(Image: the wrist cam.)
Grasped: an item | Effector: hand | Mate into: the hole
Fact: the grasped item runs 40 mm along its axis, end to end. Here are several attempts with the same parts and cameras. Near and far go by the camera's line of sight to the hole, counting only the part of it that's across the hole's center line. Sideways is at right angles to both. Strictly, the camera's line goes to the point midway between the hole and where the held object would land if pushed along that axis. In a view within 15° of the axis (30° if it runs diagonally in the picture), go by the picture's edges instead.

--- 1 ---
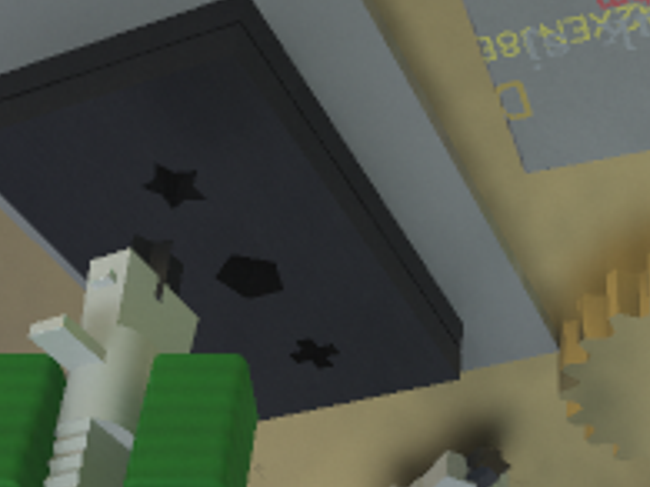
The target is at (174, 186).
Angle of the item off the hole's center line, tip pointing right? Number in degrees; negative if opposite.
-1
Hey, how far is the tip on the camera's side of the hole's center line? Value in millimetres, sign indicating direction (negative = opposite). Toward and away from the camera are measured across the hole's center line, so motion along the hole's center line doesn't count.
1.2
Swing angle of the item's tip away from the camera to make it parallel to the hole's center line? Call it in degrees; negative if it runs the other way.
-1
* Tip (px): (153, 253)
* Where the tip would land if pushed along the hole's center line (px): (170, 178)

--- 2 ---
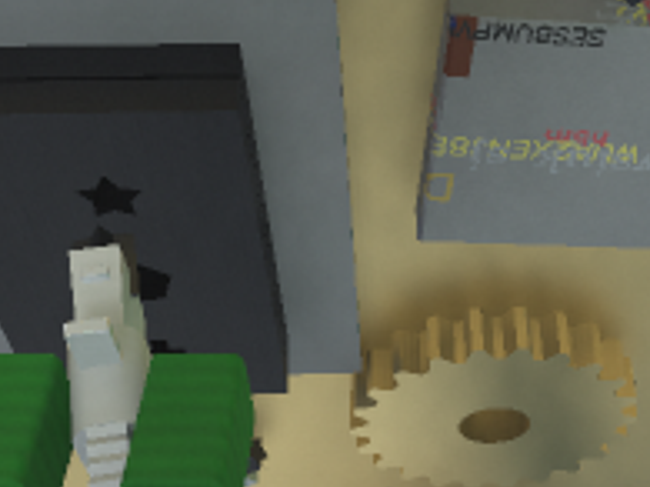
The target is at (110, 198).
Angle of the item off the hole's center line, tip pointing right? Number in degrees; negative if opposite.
-7
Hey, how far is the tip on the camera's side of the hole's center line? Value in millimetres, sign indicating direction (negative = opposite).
7.9
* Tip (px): (105, 243)
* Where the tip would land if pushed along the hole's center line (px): (112, 158)

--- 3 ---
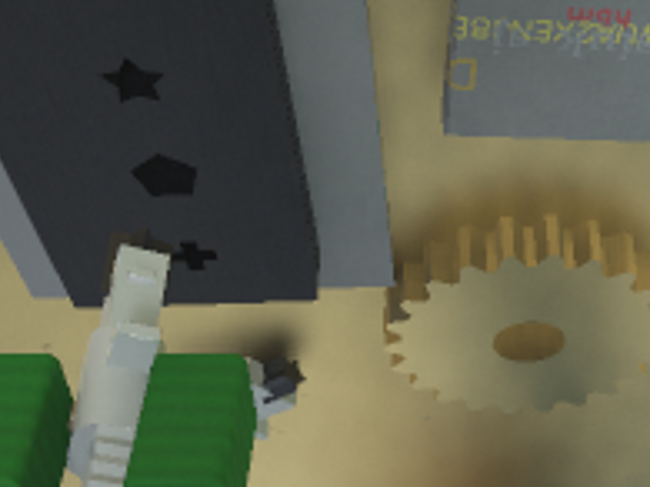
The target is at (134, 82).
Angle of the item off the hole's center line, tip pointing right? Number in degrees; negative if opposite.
2
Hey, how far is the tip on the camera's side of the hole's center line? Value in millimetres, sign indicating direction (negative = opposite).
1.9
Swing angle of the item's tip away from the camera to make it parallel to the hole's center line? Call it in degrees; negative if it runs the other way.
0
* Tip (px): (141, 243)
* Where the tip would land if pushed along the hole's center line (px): (158, 76)

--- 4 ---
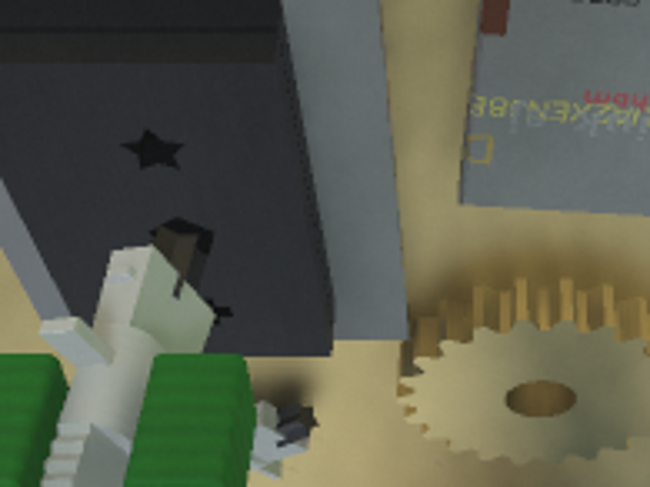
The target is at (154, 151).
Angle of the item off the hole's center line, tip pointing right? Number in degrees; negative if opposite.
8
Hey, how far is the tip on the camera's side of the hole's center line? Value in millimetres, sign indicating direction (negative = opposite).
9.0
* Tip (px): (177, 244)
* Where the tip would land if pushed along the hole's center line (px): (196, 113)

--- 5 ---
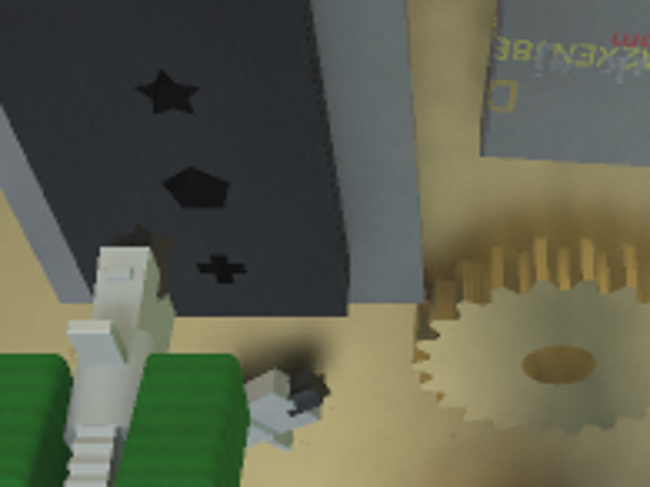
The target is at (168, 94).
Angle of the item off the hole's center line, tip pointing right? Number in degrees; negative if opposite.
0
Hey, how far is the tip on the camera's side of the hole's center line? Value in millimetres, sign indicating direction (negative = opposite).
0.0
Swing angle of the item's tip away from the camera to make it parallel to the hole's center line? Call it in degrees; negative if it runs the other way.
0
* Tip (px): (145, 242)
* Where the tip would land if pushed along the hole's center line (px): (168, 94)

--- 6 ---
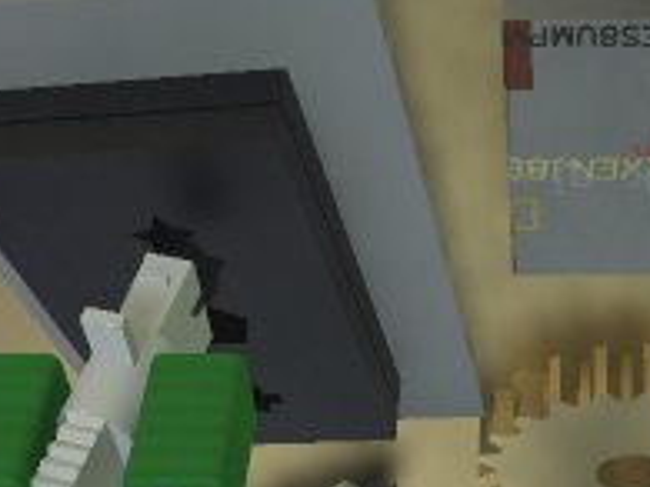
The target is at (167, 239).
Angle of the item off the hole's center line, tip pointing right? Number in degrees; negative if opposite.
12
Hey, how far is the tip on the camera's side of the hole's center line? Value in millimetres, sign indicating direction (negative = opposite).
1.7
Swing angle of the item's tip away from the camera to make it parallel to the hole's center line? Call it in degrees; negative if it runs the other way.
-2
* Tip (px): (198, 262)
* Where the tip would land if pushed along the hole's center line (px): (203, 239)

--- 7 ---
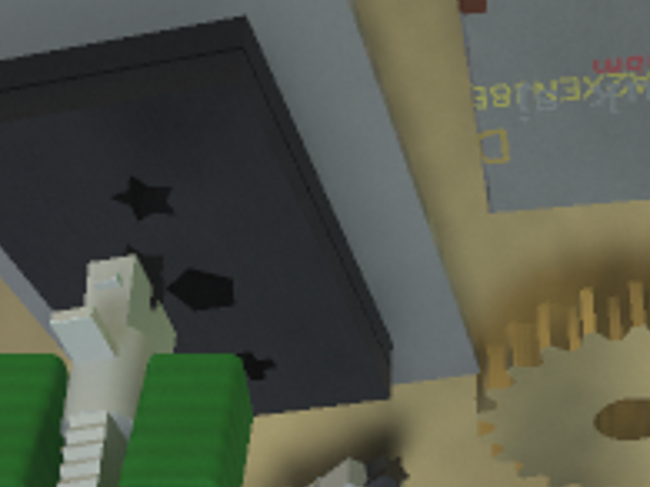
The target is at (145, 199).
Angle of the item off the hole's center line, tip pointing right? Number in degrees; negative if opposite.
-1
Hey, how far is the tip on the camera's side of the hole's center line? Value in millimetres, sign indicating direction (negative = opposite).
-1.3
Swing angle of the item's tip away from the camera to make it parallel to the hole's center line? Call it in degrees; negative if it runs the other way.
-8
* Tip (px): (138, 265)
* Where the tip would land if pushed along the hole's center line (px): (147, 206)

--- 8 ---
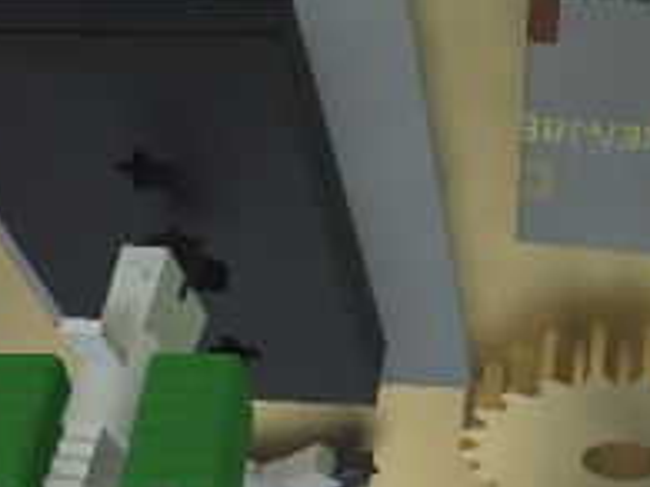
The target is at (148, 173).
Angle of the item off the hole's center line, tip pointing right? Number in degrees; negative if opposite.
3
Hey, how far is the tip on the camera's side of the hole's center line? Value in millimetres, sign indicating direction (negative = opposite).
-8.2
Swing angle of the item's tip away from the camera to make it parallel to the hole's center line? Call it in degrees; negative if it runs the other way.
2
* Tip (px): (179, 242)
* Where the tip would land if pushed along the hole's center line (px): (184, 226)
